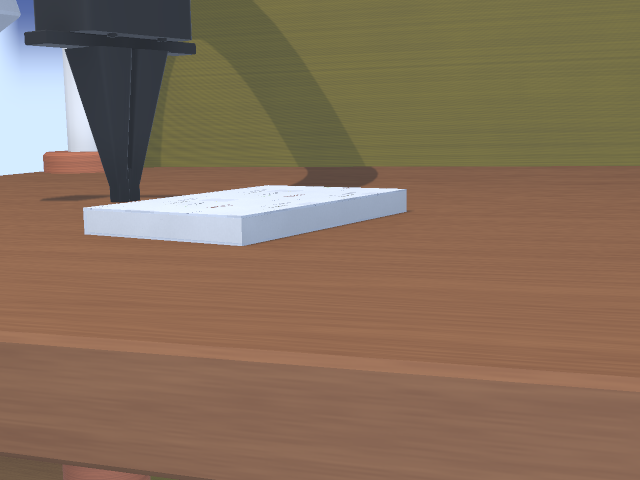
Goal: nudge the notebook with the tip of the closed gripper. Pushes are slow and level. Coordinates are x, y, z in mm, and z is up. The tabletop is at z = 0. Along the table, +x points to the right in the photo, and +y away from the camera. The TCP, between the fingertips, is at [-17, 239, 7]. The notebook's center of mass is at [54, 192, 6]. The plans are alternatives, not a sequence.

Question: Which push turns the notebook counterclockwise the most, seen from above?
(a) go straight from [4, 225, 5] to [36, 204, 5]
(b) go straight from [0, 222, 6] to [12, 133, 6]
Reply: (b)

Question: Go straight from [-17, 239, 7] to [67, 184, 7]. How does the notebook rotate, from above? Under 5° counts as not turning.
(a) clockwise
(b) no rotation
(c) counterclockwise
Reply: b

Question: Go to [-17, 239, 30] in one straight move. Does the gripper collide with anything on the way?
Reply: No.

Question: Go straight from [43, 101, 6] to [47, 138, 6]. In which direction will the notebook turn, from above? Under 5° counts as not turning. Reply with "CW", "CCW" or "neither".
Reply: neither

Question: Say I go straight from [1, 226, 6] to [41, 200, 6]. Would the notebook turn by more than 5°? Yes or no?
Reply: No

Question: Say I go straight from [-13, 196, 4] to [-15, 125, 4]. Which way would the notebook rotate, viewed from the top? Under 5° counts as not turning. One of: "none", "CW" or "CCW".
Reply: CCW
